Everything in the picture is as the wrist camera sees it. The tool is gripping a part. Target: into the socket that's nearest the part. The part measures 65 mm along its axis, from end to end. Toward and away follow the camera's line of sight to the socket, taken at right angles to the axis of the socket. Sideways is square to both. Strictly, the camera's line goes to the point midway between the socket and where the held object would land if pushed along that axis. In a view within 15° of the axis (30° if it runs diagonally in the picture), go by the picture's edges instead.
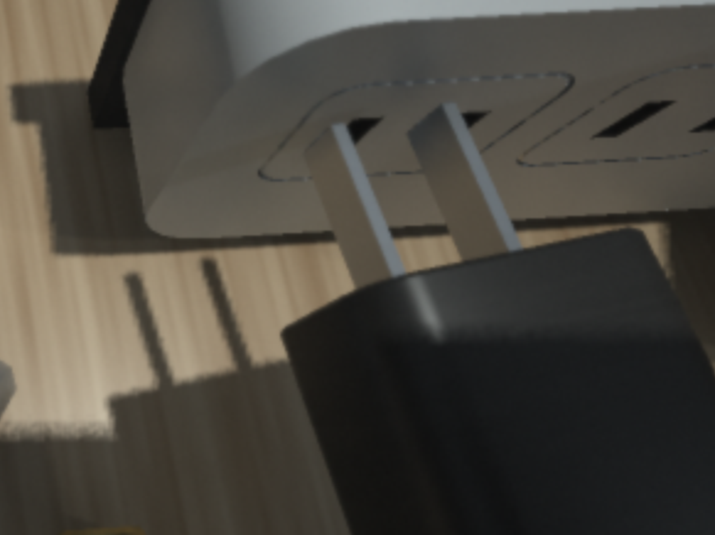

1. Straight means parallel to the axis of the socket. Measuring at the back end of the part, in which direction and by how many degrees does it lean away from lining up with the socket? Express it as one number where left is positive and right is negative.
-6.0°
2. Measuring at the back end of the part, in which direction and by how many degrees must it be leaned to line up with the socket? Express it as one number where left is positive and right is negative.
+6.0°
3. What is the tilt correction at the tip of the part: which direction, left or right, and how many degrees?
Right, 6.0°
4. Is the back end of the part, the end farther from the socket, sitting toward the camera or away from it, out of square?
Away from it
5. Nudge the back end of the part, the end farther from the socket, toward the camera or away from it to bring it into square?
Toward the camera
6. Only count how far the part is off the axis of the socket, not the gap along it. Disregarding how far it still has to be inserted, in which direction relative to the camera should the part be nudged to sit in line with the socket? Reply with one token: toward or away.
away
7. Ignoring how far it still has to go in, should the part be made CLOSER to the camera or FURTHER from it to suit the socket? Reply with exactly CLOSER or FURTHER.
FURTHER
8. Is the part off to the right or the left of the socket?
It's off to the left.
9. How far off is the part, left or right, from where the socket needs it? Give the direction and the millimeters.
2.3 mm left
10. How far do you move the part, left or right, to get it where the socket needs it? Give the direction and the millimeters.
2.3 mm right
